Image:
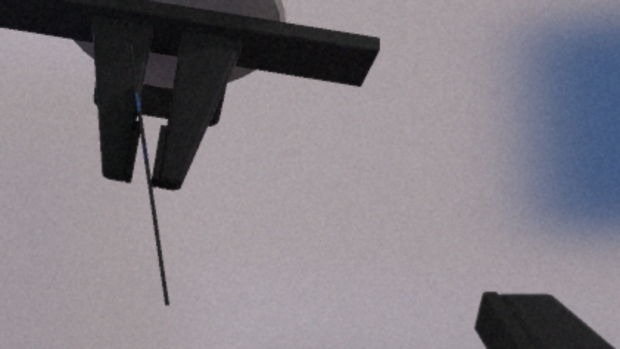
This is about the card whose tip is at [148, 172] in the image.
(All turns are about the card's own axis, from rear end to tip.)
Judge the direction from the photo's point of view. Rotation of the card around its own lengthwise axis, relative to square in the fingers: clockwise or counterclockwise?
counterclockwise
